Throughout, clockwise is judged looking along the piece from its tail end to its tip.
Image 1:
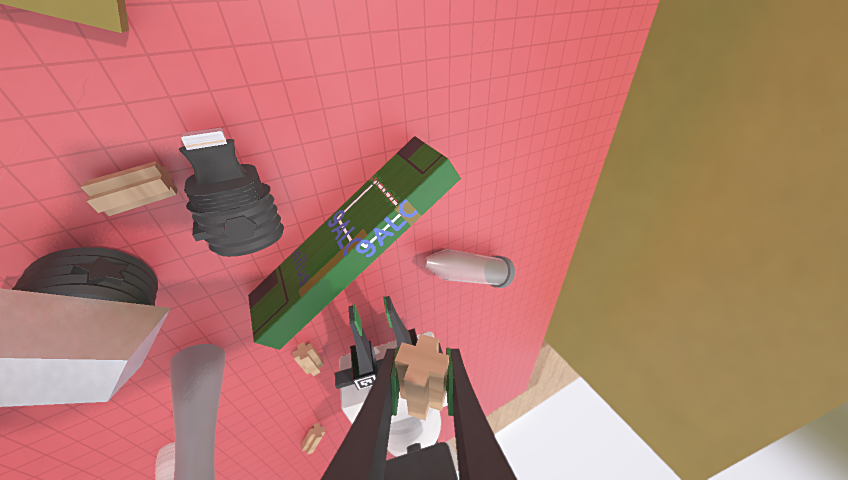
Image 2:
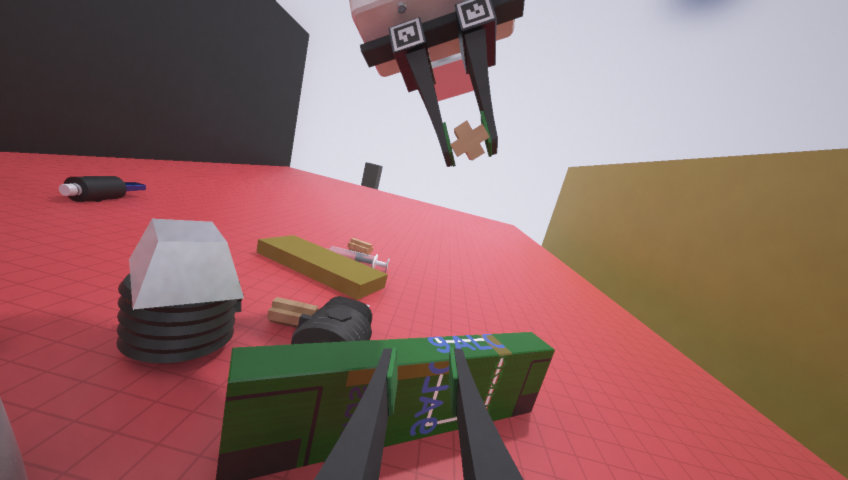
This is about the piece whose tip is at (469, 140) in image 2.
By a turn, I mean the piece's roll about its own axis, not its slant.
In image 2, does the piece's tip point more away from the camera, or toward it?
toward
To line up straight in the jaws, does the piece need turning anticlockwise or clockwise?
anticlockwise
